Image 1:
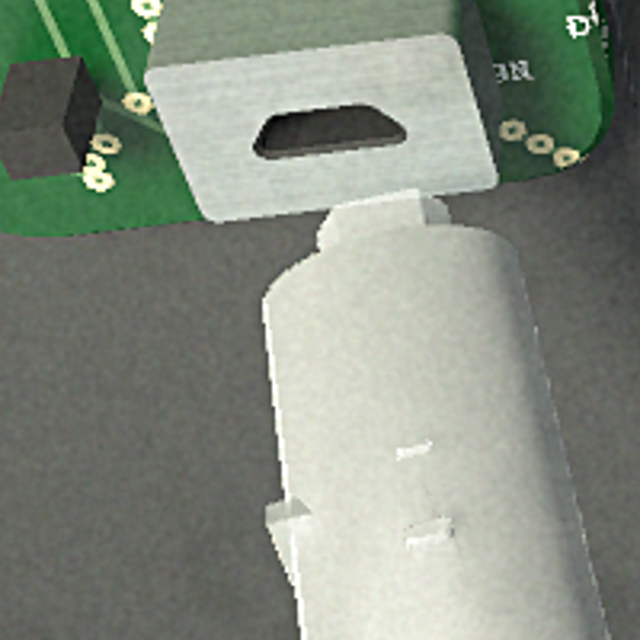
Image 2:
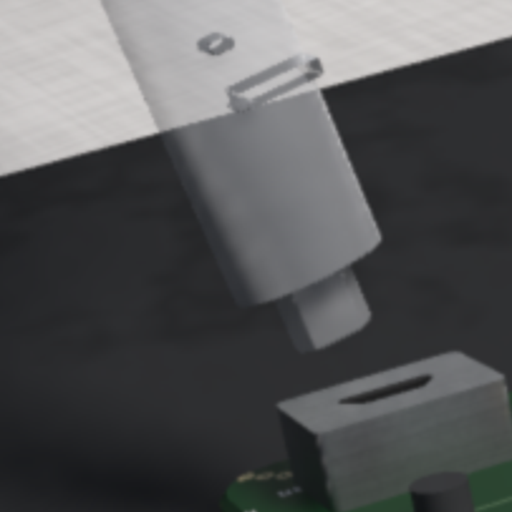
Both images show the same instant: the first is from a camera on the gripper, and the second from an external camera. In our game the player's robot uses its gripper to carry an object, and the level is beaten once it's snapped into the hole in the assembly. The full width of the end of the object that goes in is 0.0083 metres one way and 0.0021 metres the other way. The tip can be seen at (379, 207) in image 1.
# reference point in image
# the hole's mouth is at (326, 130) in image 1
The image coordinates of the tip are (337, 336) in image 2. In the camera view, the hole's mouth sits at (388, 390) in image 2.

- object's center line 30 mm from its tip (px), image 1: (442, 563)
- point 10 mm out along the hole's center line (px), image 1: (310, 236)
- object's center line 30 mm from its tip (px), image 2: (216, 58)
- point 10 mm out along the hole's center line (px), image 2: (369, 295)
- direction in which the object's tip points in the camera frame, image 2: [0.37, 0.87, 0.33]
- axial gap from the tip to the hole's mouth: 6.4 mm
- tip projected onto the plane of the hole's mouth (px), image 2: (350, 397)
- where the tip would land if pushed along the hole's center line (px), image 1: (386, 141)
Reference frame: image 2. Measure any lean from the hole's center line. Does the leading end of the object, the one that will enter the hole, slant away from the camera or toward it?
away
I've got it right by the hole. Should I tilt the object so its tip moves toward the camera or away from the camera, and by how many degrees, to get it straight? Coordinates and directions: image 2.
Tip toward the camera, 3°
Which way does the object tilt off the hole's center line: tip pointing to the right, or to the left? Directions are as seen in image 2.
right
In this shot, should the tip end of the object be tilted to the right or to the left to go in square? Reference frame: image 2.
It should be tilted to the left.
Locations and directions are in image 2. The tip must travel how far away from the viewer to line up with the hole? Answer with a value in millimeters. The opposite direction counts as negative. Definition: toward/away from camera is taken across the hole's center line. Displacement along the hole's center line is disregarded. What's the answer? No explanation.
-0.5
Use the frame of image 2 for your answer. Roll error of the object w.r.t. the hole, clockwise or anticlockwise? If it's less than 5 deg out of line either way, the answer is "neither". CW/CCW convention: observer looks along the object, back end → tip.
neither
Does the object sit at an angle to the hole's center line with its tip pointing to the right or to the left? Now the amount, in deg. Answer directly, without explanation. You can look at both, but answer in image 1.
left, 11 deg
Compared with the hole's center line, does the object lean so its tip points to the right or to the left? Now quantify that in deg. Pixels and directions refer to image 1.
left, 11 deg
